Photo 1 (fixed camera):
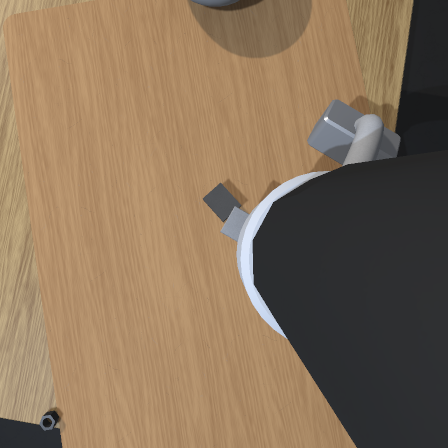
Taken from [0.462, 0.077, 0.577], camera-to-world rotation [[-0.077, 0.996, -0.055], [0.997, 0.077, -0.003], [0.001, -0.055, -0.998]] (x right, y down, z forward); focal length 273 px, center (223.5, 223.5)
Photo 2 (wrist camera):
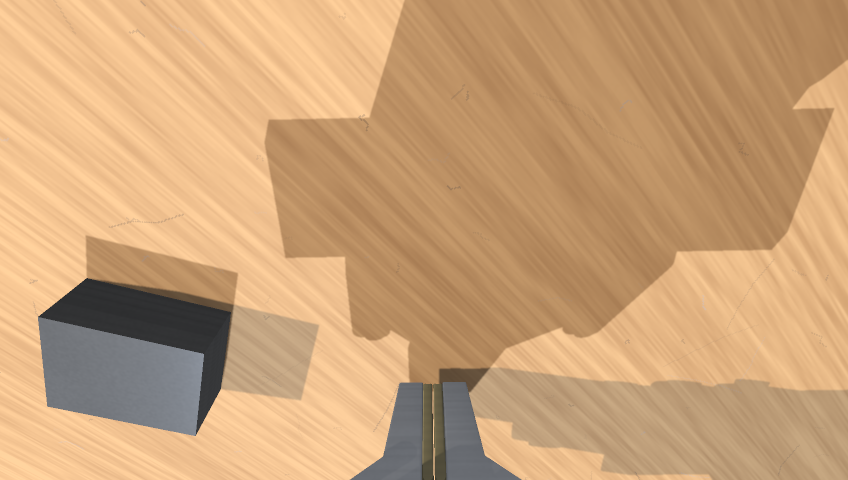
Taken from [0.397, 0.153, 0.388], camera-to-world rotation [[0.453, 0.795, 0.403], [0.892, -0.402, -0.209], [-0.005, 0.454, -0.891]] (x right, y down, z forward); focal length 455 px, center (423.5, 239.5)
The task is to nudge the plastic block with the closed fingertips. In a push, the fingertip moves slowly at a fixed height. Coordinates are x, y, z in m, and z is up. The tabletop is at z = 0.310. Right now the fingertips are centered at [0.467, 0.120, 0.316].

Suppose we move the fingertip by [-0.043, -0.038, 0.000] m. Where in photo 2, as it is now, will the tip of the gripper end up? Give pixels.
[162, 327]

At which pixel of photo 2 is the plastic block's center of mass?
[141, 357]

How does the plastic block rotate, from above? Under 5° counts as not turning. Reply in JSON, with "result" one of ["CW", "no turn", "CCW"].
{"result": "CCW"}

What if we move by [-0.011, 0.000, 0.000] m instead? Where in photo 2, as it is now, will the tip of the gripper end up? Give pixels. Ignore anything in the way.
[409, 370]

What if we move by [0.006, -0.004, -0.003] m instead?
[428, 419]

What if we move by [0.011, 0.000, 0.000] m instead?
[454, 436]
